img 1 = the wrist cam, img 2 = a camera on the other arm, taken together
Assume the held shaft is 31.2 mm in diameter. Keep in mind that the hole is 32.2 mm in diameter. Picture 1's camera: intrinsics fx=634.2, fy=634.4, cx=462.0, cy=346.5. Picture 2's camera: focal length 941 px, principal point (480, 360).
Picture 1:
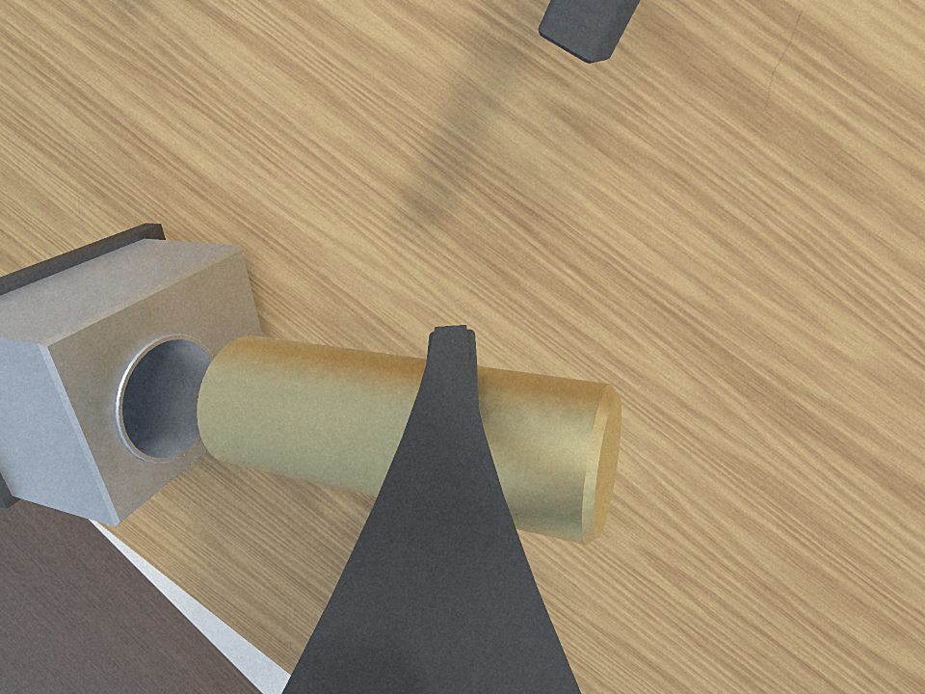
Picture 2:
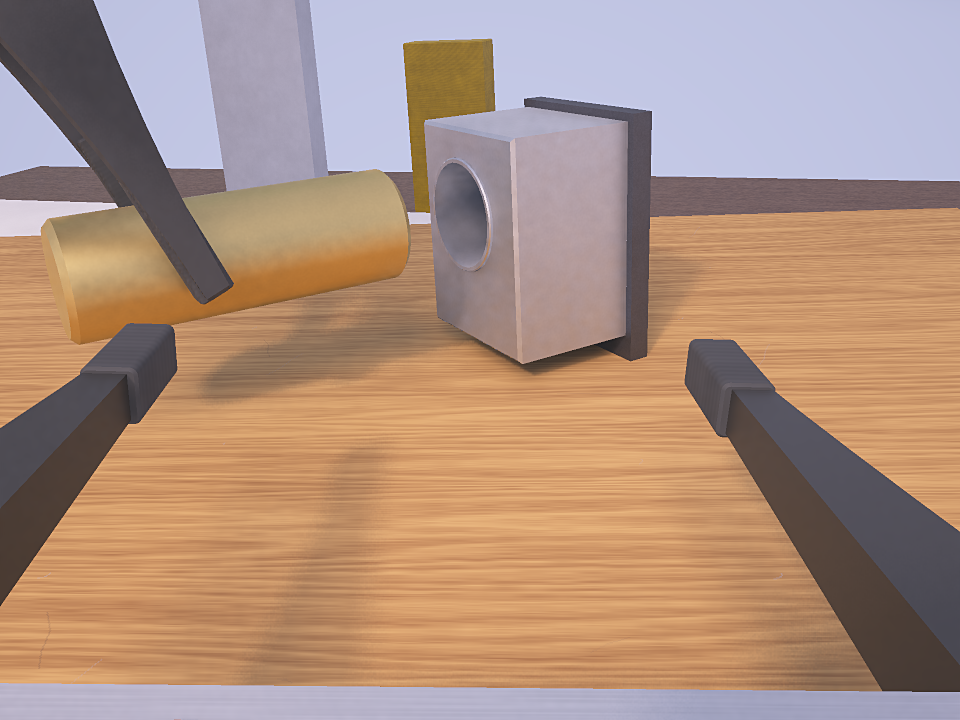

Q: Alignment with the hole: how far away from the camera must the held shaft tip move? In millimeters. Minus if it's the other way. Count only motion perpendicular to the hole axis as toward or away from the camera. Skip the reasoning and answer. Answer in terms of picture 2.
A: 7.6

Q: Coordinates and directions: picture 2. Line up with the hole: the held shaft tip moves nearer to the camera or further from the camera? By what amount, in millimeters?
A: 7.6 mm further

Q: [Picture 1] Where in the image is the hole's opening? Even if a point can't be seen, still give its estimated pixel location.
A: (174, 398)

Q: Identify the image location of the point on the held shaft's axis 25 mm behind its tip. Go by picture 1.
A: (326, 413)

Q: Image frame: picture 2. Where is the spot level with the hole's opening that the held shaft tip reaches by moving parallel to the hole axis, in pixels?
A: (470, 208)

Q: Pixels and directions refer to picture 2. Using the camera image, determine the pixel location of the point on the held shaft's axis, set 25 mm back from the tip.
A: (306, 238)

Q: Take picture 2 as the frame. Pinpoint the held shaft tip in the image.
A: (388, 223)

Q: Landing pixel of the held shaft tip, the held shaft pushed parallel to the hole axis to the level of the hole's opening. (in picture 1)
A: (156, 382)

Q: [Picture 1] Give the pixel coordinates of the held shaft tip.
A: (240, 398)

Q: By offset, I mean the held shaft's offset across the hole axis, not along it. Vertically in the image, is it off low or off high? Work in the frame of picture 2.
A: High

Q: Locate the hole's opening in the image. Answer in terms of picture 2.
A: (459, 215)

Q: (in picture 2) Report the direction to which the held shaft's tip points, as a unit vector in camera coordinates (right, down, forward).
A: [0.86, -0.23, 0.46]

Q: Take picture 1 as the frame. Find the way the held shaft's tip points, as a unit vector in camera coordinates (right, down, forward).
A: [-0.92, -0.12, 0.36]

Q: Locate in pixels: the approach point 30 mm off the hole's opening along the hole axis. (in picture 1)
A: (264, 415)

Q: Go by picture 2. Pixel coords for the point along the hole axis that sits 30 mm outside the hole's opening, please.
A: (370, 232)

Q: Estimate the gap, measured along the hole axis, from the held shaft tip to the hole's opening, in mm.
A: 27.3

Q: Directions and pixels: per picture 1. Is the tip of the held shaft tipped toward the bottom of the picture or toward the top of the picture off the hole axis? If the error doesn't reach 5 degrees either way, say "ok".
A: ok

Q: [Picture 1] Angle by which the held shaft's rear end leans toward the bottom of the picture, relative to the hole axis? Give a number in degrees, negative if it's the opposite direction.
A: 0
